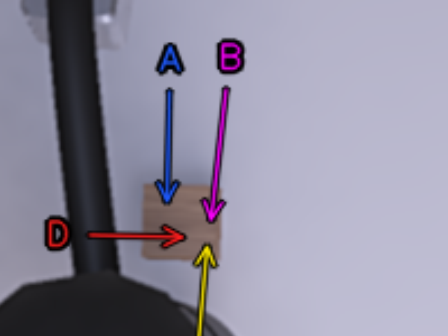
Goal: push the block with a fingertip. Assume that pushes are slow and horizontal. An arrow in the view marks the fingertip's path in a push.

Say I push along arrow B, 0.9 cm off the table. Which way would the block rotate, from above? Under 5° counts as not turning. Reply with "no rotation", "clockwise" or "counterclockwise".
clockwise
